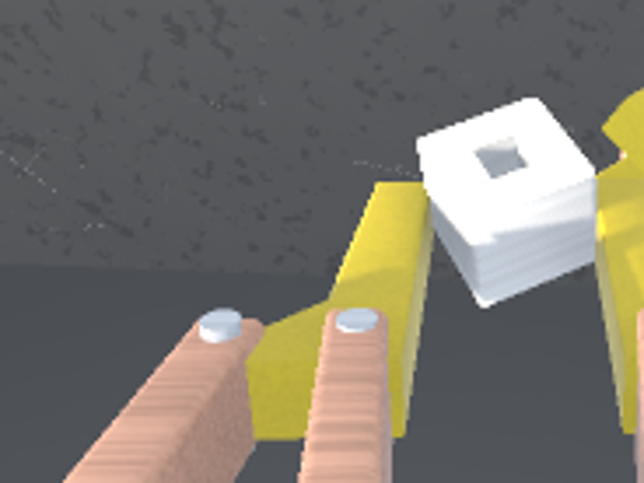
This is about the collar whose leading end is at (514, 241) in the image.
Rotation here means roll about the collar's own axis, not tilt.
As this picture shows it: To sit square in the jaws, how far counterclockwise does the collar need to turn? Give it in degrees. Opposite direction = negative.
-25
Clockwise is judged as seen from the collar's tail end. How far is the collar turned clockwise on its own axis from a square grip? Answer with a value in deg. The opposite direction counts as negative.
-25
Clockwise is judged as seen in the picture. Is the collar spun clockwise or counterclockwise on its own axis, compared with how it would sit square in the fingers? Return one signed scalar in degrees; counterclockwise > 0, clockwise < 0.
+25
